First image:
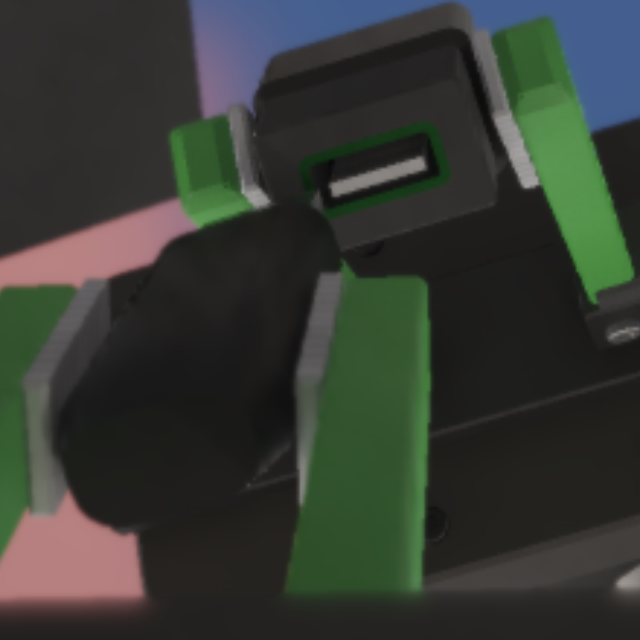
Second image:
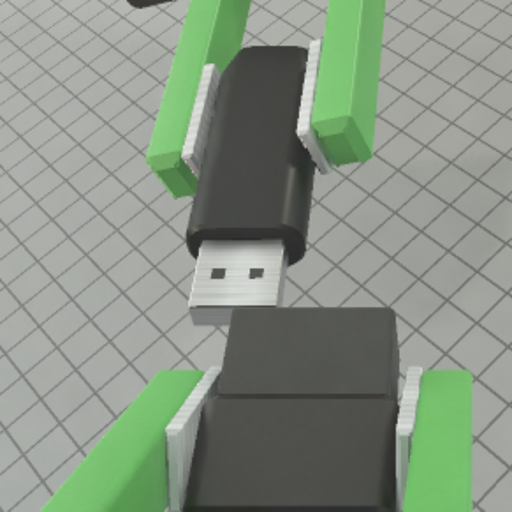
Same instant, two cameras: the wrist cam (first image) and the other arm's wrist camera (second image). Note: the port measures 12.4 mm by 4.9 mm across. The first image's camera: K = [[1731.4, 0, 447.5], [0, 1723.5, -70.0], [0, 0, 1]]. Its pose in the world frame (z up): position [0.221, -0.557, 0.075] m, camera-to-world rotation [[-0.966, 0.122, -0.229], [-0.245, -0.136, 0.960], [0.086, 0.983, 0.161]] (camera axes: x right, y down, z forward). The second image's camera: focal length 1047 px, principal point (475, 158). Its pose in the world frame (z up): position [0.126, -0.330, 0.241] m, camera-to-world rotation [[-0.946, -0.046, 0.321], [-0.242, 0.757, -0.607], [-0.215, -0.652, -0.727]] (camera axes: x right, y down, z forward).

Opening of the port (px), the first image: (374, 170)
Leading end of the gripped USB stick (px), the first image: (267, 226)
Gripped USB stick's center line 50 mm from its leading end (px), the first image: (168, 443)
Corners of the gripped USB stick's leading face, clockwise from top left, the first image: (202, 223), (317, 187), (332, 229), (217, 265)
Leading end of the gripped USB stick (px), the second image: (234, 316)
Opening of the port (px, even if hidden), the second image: (319, 334)
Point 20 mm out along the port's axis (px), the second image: (332, 219)
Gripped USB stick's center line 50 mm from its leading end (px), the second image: (274, 74)
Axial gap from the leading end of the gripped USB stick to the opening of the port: 1.6 mm
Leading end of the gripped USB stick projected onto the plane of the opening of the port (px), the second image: (232, 326)
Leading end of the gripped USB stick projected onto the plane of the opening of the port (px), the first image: (269, 220)
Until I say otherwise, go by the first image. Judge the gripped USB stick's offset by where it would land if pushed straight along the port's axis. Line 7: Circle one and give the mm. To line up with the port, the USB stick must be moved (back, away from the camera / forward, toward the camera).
Forward, toward the camera, 7.4 mm
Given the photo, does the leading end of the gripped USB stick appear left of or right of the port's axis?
Left
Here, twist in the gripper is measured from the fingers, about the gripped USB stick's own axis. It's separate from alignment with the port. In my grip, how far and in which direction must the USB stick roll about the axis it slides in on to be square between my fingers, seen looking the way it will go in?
17° clockwise
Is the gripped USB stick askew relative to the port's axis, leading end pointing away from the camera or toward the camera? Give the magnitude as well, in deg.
Away, 1°
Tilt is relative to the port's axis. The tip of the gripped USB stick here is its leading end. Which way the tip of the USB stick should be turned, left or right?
It should be turned to the left.
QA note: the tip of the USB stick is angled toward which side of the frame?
Right
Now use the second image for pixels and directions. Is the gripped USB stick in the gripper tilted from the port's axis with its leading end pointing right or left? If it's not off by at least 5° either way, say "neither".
neither
